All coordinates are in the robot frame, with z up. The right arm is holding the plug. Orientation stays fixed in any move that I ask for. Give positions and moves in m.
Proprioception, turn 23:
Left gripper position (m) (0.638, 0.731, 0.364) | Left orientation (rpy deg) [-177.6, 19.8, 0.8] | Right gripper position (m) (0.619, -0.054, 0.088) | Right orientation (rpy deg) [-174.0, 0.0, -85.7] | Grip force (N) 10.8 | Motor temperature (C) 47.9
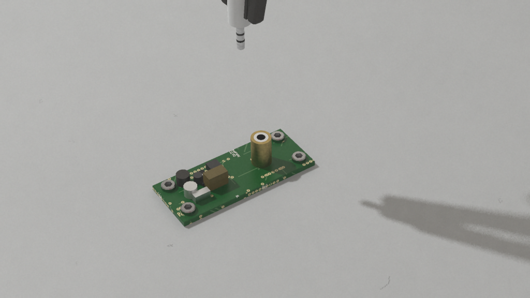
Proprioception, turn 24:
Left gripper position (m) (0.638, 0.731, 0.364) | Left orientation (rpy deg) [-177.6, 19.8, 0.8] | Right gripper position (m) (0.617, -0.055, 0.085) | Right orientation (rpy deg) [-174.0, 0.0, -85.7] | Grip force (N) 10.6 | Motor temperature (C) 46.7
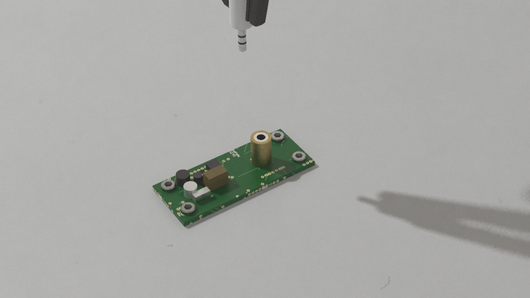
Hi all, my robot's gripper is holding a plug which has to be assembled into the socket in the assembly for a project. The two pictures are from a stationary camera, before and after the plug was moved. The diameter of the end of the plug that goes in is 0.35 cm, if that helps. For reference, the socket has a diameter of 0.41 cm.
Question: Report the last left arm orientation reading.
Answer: [-177.6, 19.8, 0.8]
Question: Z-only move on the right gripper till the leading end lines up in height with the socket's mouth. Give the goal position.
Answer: (0.617, -0.055, 0.036)
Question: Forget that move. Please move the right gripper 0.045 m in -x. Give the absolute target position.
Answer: (0.572, -0.055, 0.085)
